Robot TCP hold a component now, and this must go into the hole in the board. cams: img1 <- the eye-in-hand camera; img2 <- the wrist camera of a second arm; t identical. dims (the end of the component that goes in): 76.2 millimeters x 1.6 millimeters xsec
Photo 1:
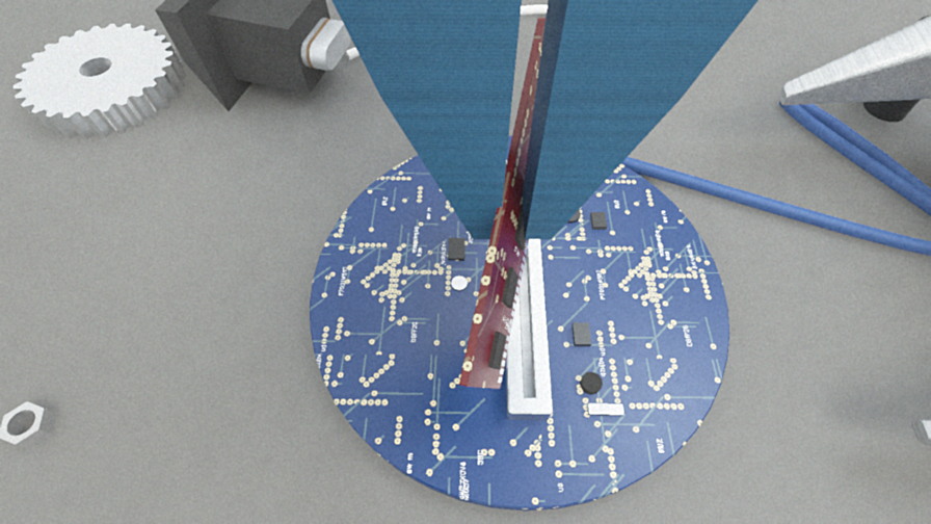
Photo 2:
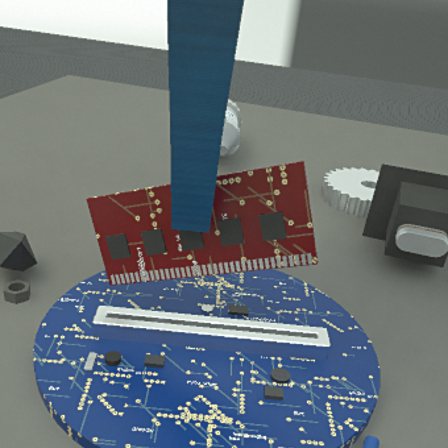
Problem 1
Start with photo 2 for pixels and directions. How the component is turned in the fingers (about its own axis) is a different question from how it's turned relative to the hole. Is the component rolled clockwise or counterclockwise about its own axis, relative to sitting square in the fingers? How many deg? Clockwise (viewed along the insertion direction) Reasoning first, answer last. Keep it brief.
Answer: Across its leading end, its midline runs from (114, 284) to (312, 264)
Square in the fingers, that would run from (107, 291) to (313, 257)
So it's rolled about 12° clockwise
Final answer: Clockwise, 12 deg

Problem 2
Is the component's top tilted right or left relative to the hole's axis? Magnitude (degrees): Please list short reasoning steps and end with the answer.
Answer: Leading end at (206, 275)
10 mm back along its center line: (200, 247)
If it were straight, that would be at (209, 249)
The difference has a component of 8.7 px left
At about 2.96 px/mm, that's 8.7 / 2.96 = 2.9 mm
Its top leans asin(2.9 / 10) = 17° that way, so its leading end points right
Final answer: Left, 17 deg

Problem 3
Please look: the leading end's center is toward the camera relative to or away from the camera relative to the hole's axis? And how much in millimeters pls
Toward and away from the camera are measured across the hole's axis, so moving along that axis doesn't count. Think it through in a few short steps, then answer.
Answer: Photo 2: leading end at (206, 275), hole at (212, 324)
Photo 1: leading end at (526, 238), hole at (524, 266)
Let g be the gap along the axis, d the offset away from photo 2's camera, and s the offset to the right in photo 2
s ≈ -3.7 mm
In photo 2 it looks 16.9 mm out along the axis: 0.81 g + 0.59 d + 0.01 s = 16.9
In photo 1 it looks -0.7 mm across the axis (right is positive): -0.98 d - 0.18 s = -0.7
Solving: g = 19.9 mm, d = 1.4 mm
Final answer: Away, 1.4 mm

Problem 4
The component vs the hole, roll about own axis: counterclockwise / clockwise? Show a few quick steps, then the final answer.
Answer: Across its leading end, its midline runs from (114, 284) to (312, 264)
Matched to the hole, that would run from (106, 292) to (312, 256)
So it's rolled about 14° clockwise
Final answer: Clockwise

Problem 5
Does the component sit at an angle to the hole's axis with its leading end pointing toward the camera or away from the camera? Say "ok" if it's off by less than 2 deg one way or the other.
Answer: Toward
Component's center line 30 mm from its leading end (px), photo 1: (507, 192)
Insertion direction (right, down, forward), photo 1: [-0.01, 0.52, 0.85]
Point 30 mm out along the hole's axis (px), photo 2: (220, 252)
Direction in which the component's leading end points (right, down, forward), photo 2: [0.20, 0.92, 0.32]
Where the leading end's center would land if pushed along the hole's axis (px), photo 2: (202, 321)
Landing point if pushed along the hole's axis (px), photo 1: (519, 277)

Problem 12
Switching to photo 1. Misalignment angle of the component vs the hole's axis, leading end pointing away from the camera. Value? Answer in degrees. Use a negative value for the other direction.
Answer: 19

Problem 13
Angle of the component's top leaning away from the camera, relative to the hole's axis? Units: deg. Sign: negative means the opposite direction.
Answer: -19
